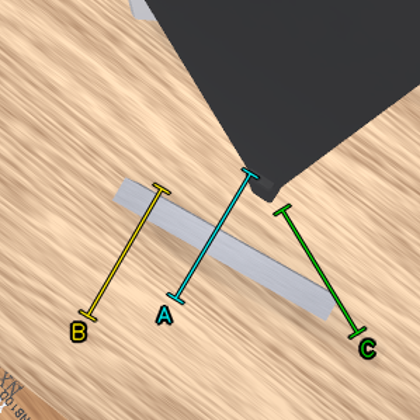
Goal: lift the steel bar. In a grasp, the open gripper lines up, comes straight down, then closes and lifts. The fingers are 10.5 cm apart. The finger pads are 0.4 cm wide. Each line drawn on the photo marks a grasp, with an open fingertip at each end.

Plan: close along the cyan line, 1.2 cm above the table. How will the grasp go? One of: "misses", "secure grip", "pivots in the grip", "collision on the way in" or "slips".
secure grip
